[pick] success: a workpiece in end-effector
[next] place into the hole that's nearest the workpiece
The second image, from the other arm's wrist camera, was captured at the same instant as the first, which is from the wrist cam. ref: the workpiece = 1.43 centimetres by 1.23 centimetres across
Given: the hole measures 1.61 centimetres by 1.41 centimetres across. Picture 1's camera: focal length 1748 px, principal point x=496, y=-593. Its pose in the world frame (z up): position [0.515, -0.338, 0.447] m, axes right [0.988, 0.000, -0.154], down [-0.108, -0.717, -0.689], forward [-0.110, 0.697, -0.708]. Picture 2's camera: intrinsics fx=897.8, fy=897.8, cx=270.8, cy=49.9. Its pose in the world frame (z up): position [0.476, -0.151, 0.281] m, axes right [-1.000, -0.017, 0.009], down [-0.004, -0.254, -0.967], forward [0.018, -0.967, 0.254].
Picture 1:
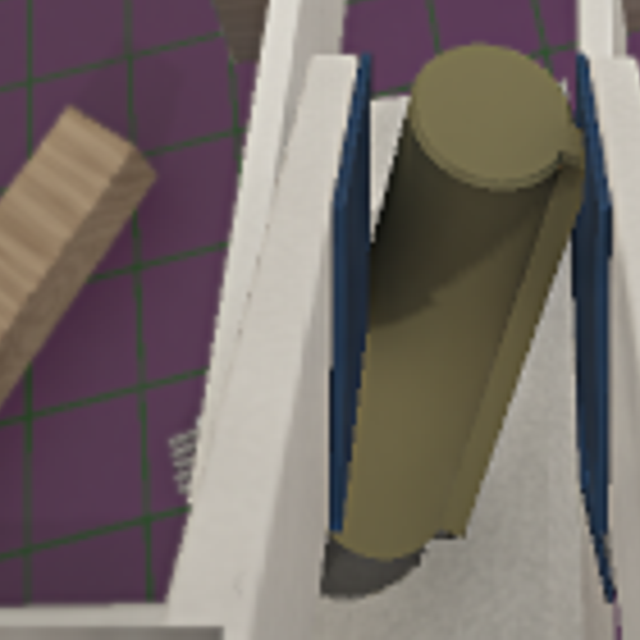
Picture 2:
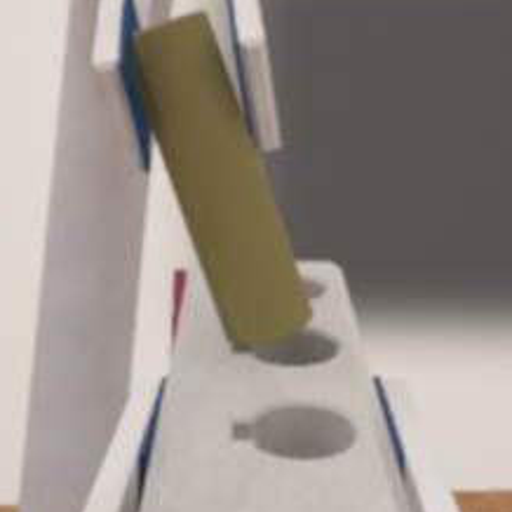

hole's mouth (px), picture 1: x=358, y=510
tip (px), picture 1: x=380, y=486
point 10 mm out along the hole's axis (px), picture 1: x=337, y=437
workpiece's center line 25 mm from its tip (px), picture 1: x=430, y=319
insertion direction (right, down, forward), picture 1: [0.14, 0.89, 0.42]
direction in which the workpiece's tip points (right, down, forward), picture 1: [-0.19, 0.85, 0.50]
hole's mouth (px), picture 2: x=293, y=344
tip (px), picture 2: x=277, y=328
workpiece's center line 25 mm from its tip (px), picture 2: x=224, y=179
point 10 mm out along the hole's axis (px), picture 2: x=293, y=283
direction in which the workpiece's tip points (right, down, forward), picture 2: [0.33, 0.94, 0.01]
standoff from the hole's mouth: 2.8 mm
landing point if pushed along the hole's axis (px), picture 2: x=277, y=345
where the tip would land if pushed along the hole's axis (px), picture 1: x=385, y=506
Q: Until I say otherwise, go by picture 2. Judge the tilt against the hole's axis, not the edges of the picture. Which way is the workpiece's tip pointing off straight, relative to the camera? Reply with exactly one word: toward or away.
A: toward
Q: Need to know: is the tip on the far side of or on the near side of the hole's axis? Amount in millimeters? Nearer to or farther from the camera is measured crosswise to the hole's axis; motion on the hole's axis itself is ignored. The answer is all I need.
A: 0.3 mm to the near side
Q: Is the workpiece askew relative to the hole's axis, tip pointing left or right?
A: right
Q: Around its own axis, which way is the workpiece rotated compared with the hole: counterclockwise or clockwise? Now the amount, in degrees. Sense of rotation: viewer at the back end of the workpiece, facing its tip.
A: 15° clockwise
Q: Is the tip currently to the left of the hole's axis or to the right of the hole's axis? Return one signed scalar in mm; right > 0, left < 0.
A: -2.4
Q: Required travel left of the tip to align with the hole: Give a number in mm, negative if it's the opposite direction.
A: -2.4
